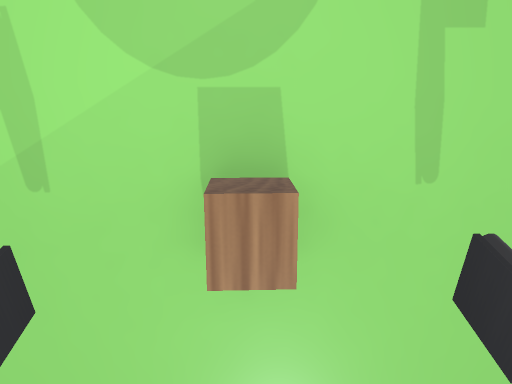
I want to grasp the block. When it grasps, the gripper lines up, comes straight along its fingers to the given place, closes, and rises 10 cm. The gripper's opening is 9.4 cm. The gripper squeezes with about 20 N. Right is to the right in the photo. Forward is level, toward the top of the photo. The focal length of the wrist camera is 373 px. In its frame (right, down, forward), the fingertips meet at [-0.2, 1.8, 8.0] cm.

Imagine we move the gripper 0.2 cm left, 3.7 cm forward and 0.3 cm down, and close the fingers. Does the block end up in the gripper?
No.
